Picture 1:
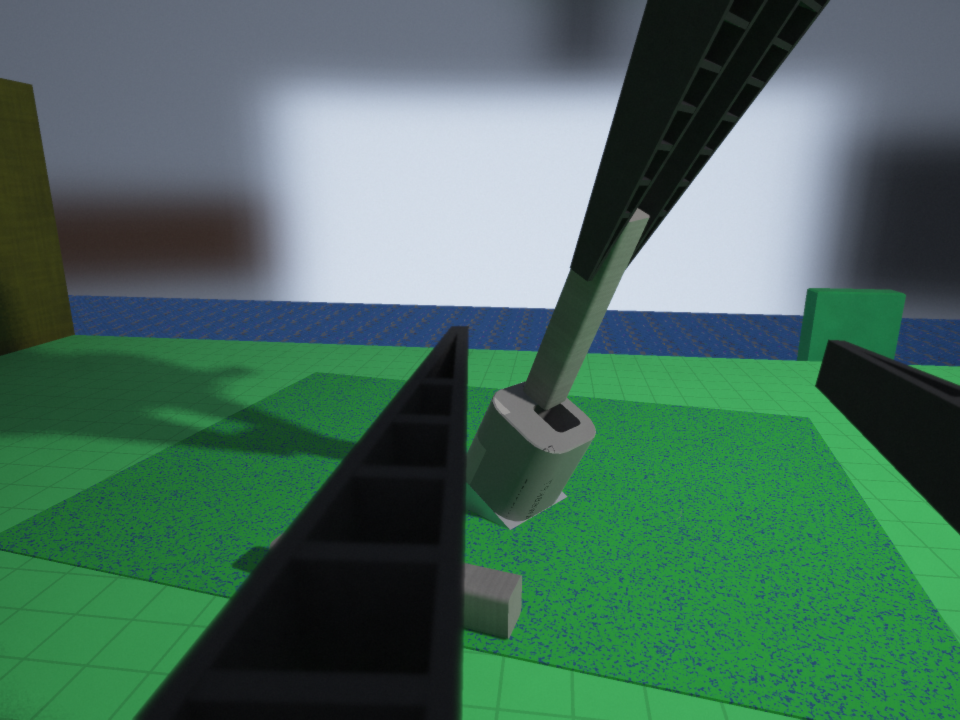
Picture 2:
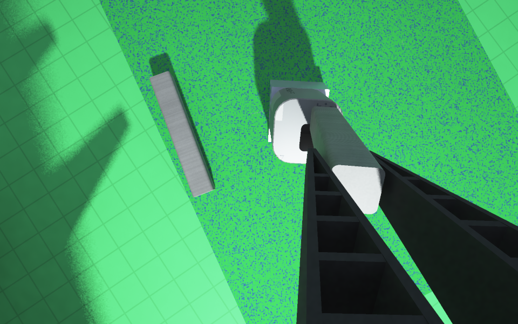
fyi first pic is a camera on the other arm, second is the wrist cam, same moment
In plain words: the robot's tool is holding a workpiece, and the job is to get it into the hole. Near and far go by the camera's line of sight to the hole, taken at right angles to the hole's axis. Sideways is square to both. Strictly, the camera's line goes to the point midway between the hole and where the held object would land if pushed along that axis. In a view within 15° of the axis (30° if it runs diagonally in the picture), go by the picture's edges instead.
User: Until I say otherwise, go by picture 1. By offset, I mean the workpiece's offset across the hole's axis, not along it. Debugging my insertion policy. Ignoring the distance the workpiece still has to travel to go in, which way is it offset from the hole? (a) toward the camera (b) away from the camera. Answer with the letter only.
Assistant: b

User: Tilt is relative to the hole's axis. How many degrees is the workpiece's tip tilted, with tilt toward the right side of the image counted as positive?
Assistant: 3°

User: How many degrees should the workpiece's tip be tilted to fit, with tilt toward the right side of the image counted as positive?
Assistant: -3°

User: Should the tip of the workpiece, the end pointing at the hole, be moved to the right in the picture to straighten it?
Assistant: No

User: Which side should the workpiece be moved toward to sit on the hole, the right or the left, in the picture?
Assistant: right

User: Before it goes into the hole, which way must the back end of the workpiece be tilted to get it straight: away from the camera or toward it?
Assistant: The back end must be tilted 6° away from the camera.

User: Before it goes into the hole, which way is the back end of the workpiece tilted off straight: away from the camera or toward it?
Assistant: The back end is tilted 6° toward the camera.

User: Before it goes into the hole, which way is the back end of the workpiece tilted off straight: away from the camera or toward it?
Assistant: The back end is tilted 6° toward the camera.
